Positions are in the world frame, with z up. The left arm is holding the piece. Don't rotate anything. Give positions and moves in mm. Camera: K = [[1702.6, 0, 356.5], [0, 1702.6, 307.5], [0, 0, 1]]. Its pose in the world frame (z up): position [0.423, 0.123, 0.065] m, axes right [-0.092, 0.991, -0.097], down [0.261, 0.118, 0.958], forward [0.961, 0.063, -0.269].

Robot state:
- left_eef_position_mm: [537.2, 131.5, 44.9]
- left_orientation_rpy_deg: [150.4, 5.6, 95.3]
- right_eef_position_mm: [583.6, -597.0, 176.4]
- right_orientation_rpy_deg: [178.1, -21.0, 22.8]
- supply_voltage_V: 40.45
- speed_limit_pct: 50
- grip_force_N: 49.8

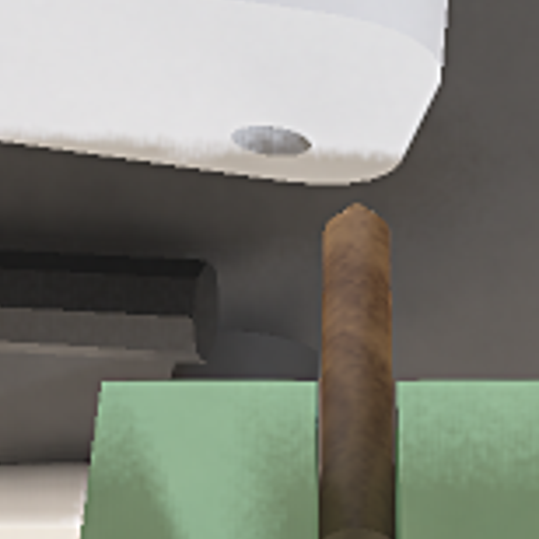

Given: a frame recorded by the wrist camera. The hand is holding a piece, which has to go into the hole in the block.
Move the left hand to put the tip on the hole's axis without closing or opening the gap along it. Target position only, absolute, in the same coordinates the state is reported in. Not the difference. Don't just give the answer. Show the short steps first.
Now at [537.2, 131.5, 44.9]
Move by [-2.0, -7.3, 0.0]
x: 537.2 - 2.0 = 535.2
y: 131.5 - 7.3 = 124.2
z: 44.9 + 0.0 = 44.9
Answer: [535.2, 124.2, 44.9]
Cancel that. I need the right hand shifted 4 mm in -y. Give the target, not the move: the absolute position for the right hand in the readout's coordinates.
[583.6, -601.0, 176.4]
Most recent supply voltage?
40.45 V
